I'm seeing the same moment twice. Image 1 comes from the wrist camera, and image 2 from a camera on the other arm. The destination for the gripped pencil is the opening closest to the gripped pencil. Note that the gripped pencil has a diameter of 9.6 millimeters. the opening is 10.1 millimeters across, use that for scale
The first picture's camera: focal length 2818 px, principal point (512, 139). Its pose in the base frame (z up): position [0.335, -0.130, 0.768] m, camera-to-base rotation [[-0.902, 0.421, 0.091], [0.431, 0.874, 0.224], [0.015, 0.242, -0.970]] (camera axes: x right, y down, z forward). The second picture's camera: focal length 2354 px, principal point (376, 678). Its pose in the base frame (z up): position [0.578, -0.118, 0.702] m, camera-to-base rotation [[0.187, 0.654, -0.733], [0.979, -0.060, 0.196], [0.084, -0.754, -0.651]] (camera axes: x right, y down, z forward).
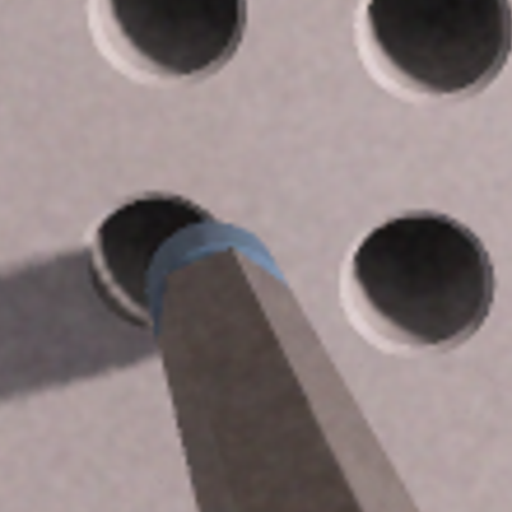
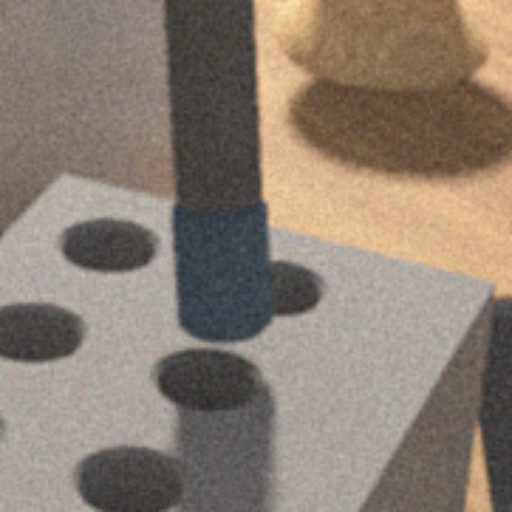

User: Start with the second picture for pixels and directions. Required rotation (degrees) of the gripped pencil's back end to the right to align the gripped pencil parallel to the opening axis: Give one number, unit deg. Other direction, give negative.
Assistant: 5.4

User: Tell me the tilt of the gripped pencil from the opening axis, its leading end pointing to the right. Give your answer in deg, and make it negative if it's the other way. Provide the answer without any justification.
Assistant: 5.4

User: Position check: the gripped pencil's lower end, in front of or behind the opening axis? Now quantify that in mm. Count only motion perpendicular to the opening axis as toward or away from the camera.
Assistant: 4.1 mm behind

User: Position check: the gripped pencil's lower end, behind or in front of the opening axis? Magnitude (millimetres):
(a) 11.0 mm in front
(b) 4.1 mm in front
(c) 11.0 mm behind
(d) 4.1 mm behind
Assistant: d

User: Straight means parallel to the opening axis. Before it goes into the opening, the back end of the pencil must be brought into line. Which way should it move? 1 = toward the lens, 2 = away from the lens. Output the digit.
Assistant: 1

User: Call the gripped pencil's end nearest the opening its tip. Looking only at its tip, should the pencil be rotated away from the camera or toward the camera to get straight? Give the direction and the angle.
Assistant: Away from the camera, 10.6°

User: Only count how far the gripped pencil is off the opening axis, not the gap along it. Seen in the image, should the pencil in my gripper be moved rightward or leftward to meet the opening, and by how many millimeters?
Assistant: Leftward, 1.7 mm

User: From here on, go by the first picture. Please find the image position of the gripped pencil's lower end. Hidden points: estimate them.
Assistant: (211, 285)

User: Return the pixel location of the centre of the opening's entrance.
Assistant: (155, 266)

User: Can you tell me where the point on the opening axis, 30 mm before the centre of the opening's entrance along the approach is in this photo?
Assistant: (104, 402)

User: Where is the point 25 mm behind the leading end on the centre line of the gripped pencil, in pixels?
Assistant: (235, 344)

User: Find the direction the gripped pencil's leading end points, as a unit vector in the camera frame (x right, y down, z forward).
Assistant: [-0.16, -0.10, 0.98]

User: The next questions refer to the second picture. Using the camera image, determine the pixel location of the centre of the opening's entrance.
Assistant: (207, 378)

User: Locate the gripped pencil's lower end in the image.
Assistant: (225, 329)

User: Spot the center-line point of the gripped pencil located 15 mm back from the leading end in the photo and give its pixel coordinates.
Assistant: (218, 185)

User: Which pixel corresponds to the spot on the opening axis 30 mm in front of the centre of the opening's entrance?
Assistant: (219, 106)

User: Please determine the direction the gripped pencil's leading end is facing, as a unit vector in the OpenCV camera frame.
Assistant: [0.02, 0.86, 0.51]

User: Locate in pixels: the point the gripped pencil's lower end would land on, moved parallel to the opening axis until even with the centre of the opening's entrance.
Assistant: (224, 357)

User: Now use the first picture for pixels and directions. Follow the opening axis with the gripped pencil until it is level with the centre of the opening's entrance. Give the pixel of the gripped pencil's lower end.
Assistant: (215, 272)

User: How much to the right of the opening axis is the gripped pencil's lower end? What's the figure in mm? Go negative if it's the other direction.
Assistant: 4.3
